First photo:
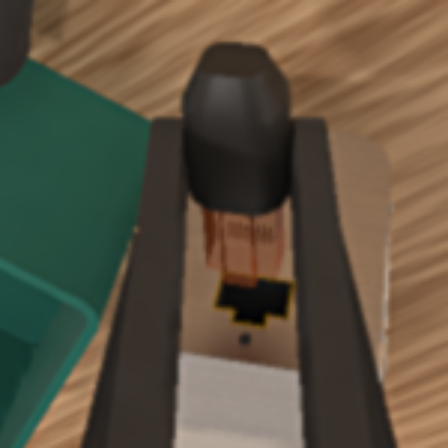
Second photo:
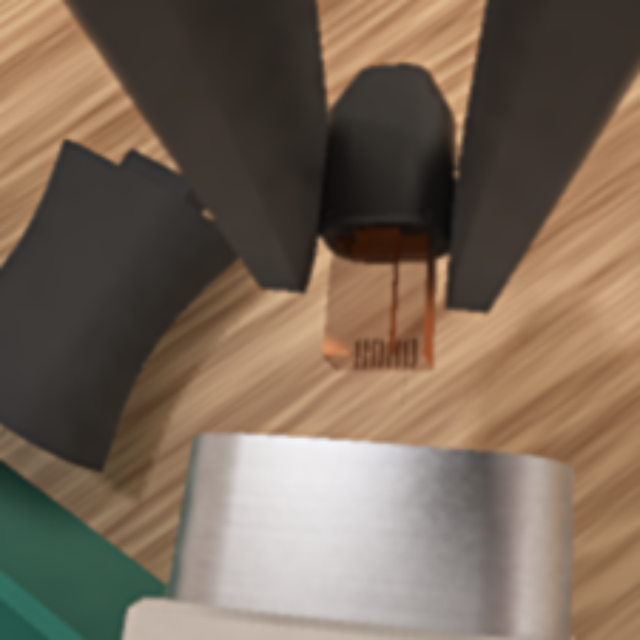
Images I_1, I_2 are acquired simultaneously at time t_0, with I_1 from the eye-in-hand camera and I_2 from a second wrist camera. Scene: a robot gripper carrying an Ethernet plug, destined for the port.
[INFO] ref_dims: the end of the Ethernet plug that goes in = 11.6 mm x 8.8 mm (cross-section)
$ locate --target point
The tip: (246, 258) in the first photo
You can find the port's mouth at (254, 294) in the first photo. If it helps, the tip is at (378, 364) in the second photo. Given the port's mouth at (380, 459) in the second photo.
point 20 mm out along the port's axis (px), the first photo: (252, 203)
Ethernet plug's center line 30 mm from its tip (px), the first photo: (236, 104)
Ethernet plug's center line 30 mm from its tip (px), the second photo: (392, 136)
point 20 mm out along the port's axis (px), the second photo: (395, 290)
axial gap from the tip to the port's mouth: 10.4 mm
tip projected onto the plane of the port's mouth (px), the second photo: (369, 456)
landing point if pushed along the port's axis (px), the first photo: (247, 305)

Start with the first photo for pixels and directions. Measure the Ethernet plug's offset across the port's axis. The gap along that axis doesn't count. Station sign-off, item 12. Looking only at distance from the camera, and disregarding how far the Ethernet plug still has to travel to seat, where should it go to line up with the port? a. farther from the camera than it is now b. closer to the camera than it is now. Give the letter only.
a

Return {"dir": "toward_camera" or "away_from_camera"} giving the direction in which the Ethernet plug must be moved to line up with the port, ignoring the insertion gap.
{"dir": "away_from_camera"}

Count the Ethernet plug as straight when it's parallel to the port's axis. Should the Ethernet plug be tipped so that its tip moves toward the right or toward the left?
Its tip should move toward the left.

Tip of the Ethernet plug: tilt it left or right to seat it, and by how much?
Left by 1.9°

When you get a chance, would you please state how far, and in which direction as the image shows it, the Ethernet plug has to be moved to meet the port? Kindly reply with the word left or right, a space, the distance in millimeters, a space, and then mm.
right 1.2 mm

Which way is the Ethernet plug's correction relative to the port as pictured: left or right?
Right

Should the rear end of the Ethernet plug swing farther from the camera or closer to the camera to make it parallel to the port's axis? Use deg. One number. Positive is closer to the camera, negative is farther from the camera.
2.5

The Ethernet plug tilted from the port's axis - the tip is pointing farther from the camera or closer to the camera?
closer

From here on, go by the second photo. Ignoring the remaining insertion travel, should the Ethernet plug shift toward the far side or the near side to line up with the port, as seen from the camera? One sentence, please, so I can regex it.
It should shift toward the far side.

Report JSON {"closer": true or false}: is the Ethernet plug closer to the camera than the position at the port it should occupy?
{"closer": true}
